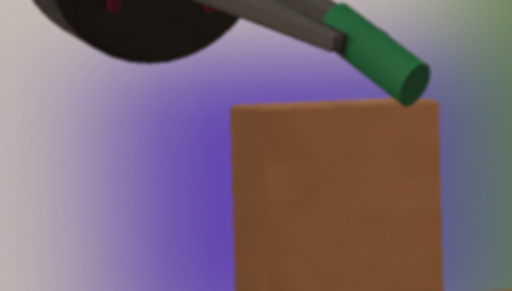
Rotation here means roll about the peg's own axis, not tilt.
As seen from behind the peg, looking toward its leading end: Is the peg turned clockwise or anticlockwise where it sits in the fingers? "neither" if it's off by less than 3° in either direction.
Anticlockwise
